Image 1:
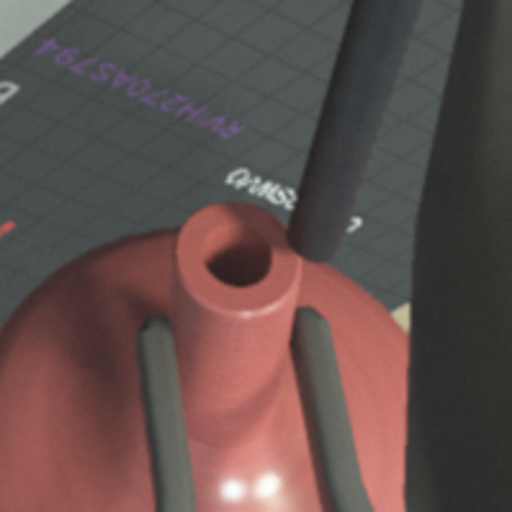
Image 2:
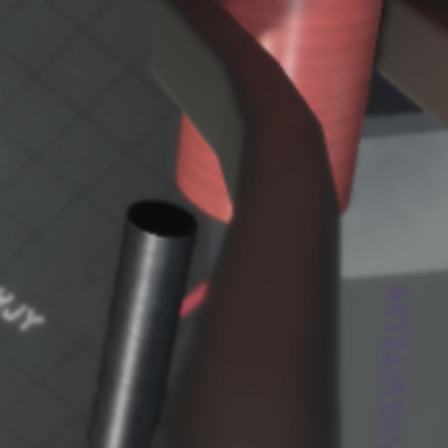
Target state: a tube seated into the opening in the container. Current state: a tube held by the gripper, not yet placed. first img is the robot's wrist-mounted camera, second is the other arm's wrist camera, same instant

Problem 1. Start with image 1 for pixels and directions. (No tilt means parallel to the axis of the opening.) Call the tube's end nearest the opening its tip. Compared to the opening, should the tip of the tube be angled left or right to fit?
Right.
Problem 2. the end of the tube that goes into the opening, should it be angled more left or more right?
right
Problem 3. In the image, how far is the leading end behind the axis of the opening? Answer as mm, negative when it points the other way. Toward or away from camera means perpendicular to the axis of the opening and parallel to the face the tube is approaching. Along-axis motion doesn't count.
2
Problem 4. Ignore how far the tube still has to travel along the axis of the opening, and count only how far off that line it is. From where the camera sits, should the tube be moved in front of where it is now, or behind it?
in front
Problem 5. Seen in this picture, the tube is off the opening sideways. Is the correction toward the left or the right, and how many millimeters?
Toward the left, 7 mm
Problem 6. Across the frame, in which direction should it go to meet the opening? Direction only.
left
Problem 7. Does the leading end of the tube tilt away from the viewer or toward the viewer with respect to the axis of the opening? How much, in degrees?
toward, 1 deg
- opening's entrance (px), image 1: [237, 255]
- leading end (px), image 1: [313, 238]
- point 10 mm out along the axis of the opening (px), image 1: [243, 203]
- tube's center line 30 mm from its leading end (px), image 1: [369, 59]
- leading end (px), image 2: [162, 218]
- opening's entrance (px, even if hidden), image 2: [261, 189]
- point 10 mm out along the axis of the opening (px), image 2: [247, 295]
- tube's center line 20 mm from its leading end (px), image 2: [124, 420]
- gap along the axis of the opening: 3 mm
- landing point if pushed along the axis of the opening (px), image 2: [165, 191]
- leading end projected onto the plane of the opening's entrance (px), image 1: [311, 250]
